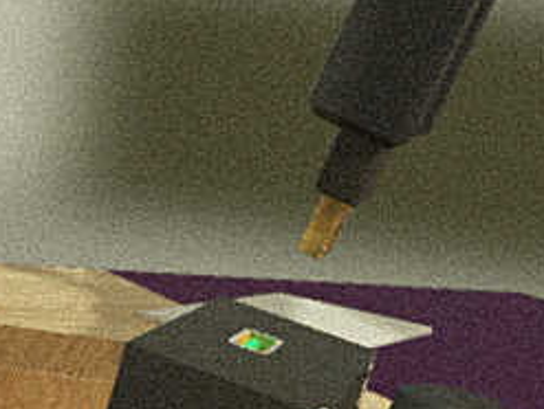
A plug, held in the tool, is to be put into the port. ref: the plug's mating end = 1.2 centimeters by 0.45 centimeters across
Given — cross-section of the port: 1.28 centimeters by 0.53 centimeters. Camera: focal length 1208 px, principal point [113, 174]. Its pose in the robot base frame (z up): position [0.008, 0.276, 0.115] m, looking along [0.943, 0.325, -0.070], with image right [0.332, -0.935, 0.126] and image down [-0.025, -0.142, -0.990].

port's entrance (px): [256, 341]
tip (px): [314, 250]
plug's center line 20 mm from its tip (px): [360, 155]
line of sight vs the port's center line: 77°
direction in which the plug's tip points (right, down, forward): [-0.38, 0.89, 0.23]
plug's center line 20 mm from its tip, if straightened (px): [346, 149]
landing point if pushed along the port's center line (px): [293, 318]
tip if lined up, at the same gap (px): [280, 264]

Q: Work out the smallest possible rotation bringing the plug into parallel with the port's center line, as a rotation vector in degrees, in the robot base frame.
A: [-9, 4, 1]

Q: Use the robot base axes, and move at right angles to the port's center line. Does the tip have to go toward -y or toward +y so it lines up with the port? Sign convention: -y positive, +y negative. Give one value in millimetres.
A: -1

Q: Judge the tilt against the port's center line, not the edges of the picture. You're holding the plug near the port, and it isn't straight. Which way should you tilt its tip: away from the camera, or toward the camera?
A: toward

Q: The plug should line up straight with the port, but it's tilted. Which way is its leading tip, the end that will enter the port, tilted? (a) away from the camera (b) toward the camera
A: a

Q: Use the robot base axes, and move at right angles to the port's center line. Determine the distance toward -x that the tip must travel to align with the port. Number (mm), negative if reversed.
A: 30

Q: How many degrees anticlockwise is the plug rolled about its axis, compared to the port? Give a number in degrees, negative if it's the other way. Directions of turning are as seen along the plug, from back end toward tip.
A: 0

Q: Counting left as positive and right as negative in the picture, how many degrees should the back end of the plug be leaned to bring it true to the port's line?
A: 8°

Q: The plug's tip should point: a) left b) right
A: b

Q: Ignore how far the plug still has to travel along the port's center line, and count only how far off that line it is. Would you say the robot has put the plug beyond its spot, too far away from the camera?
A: Yes

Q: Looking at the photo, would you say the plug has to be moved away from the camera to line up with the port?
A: No

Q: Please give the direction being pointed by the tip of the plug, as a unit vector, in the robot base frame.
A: [0.07, 0.31, -0.95]
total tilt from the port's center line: 10°
